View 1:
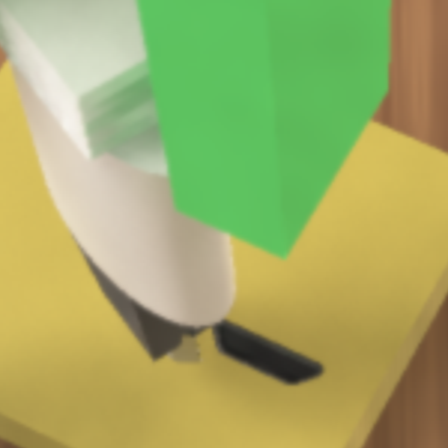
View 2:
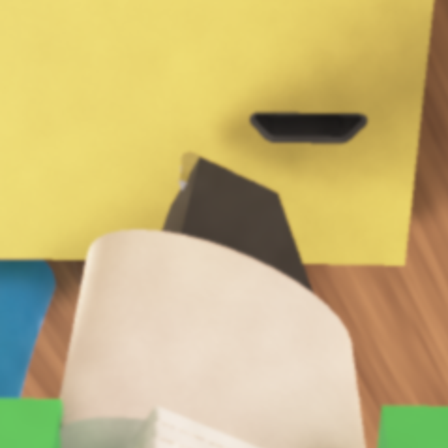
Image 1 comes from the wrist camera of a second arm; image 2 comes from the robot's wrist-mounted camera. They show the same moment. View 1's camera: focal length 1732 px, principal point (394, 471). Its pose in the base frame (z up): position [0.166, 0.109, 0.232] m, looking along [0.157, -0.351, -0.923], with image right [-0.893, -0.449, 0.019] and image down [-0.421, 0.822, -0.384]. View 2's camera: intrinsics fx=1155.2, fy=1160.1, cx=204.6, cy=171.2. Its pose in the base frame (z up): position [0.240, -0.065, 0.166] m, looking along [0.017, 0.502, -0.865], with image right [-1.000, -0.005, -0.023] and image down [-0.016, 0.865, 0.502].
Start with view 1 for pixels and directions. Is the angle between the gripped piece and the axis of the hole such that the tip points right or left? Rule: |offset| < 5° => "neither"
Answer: neither
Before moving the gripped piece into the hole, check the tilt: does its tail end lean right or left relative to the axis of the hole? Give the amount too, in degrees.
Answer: 0°
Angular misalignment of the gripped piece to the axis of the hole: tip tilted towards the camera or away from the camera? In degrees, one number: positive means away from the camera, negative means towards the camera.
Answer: 0
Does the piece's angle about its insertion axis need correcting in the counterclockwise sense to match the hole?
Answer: Yes.
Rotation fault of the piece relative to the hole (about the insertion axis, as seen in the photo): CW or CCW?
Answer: CW
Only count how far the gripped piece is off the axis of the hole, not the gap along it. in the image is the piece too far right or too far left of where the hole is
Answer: too far left
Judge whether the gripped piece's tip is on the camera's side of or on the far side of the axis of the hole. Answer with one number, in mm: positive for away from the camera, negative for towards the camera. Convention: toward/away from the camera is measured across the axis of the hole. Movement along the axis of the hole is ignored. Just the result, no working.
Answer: 3
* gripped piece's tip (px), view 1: (163, 333)
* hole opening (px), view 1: (263, 355)
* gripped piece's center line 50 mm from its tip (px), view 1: (116, 130)
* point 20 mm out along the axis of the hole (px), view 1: (255, 287)
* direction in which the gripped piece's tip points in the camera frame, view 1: [-0.02, 0.38, 0.92]
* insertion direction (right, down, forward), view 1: [-0.02, 0.38, 0.92]
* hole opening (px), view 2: (308, 128)
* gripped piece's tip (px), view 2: (224, 175)
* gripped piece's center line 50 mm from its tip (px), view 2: (220, 399)
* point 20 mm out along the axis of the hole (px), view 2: (316, 197)
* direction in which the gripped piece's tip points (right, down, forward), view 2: [0.02, -0.50, 0.86]
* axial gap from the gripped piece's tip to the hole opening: 5 mm
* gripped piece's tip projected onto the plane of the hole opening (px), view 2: (224, 158)
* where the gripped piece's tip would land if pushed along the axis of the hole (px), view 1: (166, 349)
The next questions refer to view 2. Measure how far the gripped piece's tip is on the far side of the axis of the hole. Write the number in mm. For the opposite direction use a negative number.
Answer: 5
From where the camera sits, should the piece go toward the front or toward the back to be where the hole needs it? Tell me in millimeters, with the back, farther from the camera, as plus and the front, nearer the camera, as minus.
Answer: -5 mm
